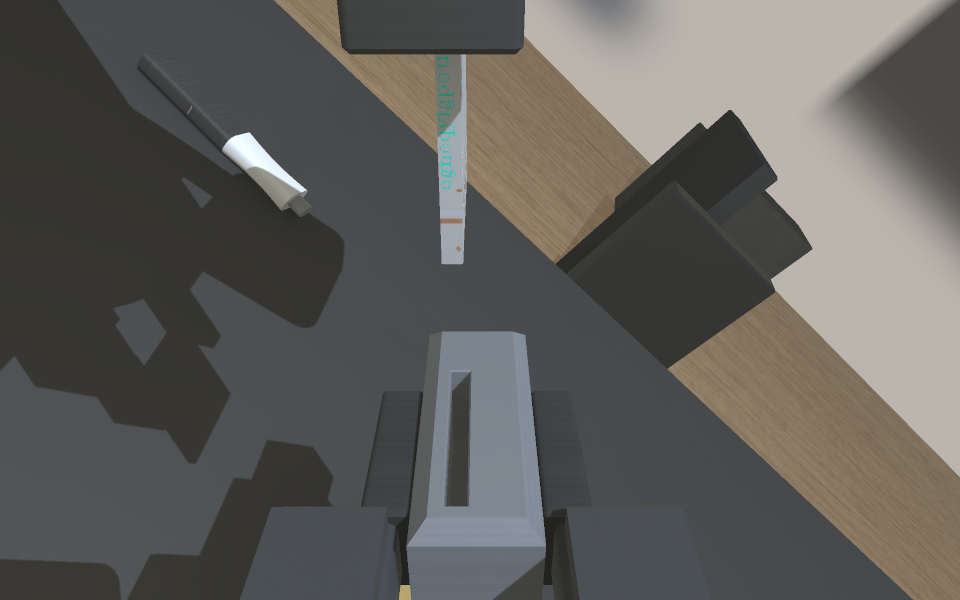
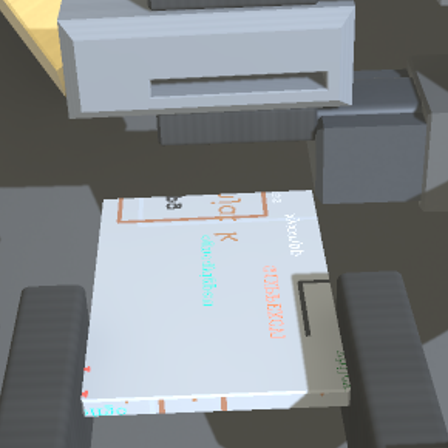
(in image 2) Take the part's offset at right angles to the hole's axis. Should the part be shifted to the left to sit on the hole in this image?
No
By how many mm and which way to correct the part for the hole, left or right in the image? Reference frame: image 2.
4.9 mm right
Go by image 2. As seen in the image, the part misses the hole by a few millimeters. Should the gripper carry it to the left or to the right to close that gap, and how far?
To the right, 4.9 mm
